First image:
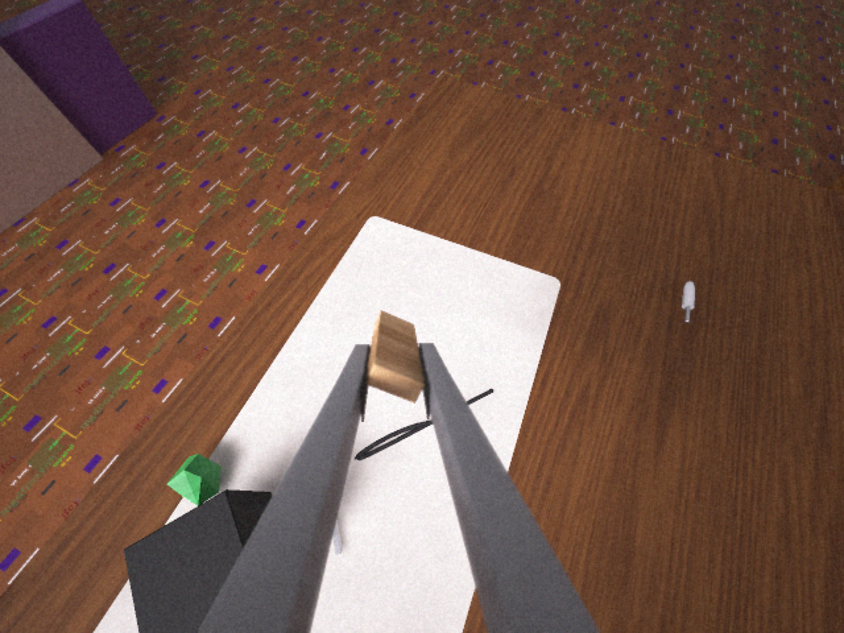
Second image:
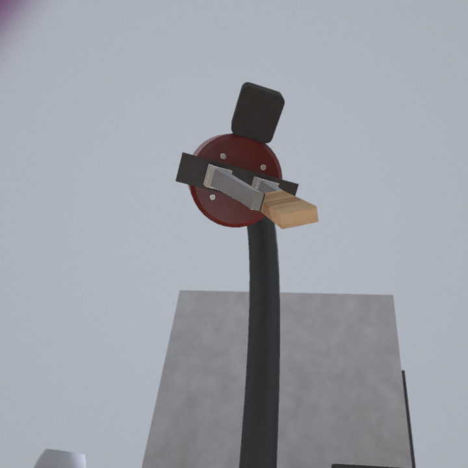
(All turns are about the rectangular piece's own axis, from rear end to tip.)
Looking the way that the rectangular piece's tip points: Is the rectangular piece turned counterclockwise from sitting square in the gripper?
no
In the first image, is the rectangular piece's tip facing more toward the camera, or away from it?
away
